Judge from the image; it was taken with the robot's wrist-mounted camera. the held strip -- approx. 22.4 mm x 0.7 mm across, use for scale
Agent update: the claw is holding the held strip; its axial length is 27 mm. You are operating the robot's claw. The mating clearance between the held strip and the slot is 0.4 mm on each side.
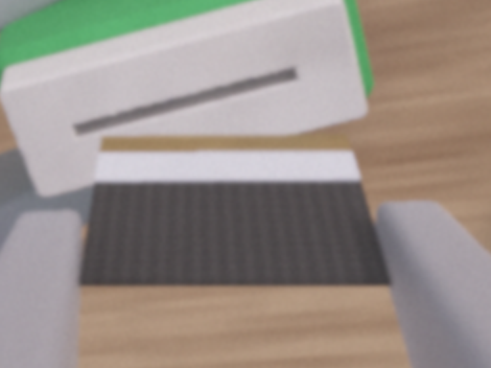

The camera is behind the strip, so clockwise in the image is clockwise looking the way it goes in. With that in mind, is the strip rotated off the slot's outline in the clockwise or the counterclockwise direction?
It's rotated off in the clockwise direction.

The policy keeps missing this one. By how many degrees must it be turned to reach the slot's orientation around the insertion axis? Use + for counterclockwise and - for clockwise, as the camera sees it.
14.9°

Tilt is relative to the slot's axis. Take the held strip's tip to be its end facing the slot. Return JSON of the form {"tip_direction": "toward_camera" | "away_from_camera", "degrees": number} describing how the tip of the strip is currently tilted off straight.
{"tip_direction": "away_from_camera", "degrees": 5.8}

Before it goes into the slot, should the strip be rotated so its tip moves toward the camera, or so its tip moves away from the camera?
It should be rotated so its tip moves toward the camera.

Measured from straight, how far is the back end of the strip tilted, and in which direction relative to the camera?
5.8°, toward the camera

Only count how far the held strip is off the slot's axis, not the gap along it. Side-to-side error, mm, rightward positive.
3.5 mm

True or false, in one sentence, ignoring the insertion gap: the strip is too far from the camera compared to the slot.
False, it is not too far from the camera.

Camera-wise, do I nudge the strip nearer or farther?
farther
